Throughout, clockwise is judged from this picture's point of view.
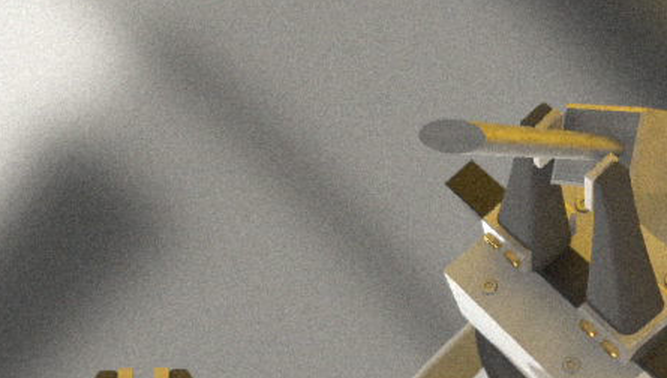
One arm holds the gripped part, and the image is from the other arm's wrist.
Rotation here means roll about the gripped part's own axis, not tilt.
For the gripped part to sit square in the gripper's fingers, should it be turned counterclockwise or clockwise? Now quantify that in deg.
31.5° clockwise

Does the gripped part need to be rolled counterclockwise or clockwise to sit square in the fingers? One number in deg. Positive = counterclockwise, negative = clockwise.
-31.5
